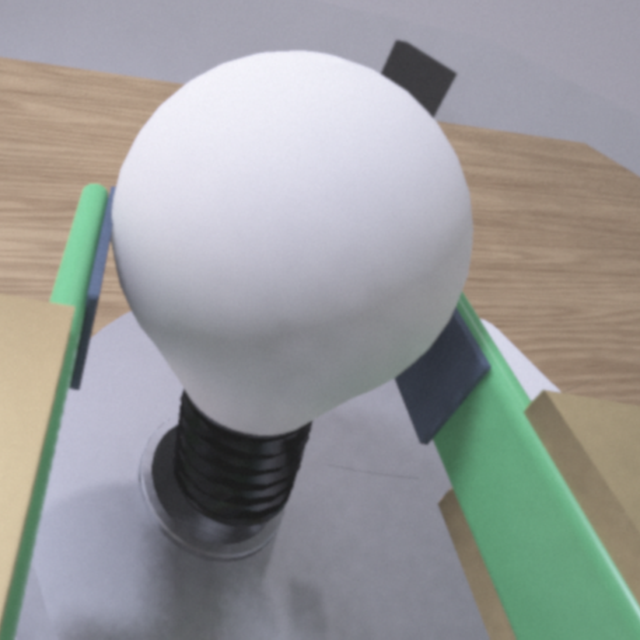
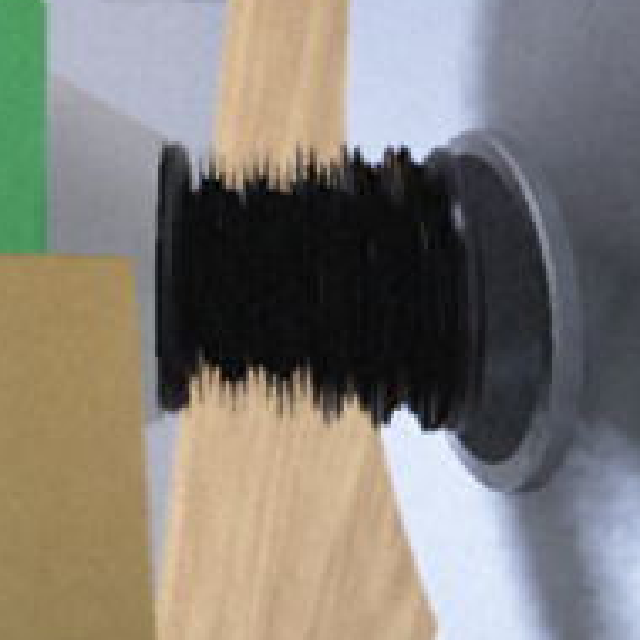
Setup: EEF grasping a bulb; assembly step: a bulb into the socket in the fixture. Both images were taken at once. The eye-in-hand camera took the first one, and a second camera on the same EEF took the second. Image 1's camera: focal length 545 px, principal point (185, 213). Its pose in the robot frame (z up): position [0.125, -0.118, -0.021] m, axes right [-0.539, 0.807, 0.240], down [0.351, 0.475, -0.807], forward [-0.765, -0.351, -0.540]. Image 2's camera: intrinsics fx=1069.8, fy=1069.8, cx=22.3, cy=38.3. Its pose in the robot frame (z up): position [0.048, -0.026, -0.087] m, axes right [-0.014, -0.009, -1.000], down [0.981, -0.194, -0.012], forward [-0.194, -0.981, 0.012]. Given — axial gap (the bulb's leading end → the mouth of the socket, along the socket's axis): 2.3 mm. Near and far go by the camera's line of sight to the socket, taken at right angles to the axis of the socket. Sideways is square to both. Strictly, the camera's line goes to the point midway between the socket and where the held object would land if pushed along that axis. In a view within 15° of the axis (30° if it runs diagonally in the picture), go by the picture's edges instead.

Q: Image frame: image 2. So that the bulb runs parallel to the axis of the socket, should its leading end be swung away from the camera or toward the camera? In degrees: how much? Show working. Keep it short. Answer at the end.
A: If it were straight, the bulb would be seen about 69° from end-on
It's seen about 80° from end-on
Its back end leans 80 - 69 = 11° away from the camera, so its leading end points toward the camera
Answer: away, 11°
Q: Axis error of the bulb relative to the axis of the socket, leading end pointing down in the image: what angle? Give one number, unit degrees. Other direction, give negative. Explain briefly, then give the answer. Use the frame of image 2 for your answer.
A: Leading end at (456, 286)
20 mm back along its center line: (229, 277)
If it were straight, that would be at (232, 283)
The difference has a component of 6.3 px up in the image
At about 11.2 px/mm, that's 6.3 / 11.2 = 0.6 mm
Its back end leans asin(0.6 / 20) = 2° that way, so its leading end points down in the image
Answer: 2
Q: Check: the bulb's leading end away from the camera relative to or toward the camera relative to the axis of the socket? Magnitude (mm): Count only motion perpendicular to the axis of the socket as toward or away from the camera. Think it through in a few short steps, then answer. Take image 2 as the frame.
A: Image 2: leading end at (456, 286), socket at (471, 304)
Image 1: leading end at (232, 472), socket at (214, 475)
Let g be the gap along the axis, d the offset away from image 2's camera, and s the offset downward in image 2
s ≈ -1.5 mm
In image 2 it looks 1.1 mm out along the axis: 0.93 g + 0.37 d = 1.1
In image 1 it looks 2.9 mm across the axis (right is positive): -1.0 d - 0.09 s = 2.9
Solving: g = 2.3 mm, d = -2.8 mm
Answer: toward, 2.8 mm
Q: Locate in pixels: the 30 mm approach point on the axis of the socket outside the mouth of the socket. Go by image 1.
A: (259, 385)
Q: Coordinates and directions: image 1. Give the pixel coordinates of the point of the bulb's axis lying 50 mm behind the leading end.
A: (272, 272)
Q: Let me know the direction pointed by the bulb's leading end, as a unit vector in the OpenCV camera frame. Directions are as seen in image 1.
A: [-0.10, 0.89, 0.45]
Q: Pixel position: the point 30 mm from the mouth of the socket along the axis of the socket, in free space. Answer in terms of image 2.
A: (144, 299)
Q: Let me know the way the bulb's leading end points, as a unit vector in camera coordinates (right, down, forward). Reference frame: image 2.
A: [0.98, 0.00, -0.20]
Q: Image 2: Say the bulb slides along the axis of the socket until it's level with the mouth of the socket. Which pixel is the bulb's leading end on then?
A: (482, 286)
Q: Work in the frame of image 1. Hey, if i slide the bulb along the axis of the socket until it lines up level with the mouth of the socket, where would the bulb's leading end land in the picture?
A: (229, 478)
